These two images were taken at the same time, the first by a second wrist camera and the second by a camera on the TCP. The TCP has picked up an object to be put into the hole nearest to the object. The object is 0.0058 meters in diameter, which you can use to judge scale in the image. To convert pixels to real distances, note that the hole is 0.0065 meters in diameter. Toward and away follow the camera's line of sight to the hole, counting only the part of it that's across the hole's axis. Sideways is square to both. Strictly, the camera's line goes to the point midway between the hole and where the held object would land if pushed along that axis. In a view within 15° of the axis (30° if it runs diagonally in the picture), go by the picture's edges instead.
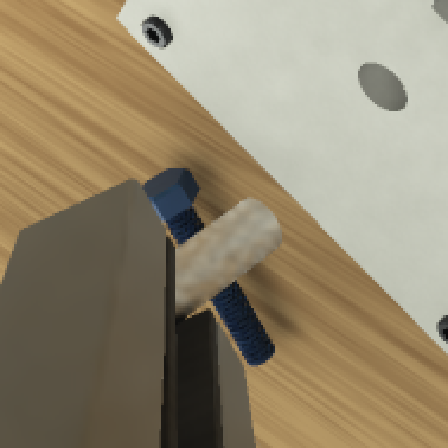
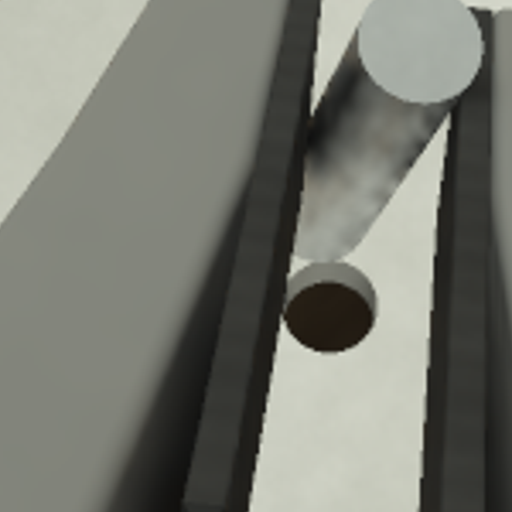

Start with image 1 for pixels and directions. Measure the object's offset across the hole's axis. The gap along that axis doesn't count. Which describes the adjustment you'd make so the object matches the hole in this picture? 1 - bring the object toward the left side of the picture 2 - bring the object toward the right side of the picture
1
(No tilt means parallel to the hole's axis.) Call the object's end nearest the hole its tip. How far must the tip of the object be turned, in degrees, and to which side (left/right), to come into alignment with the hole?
7.5 degrees, left
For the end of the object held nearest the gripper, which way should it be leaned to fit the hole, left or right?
right
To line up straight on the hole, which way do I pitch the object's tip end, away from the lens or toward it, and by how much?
Toward the lens, 4.2°
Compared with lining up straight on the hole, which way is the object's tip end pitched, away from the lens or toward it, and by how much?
Away from the lens, 4.2°
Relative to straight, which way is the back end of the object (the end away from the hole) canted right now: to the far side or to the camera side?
Camera side
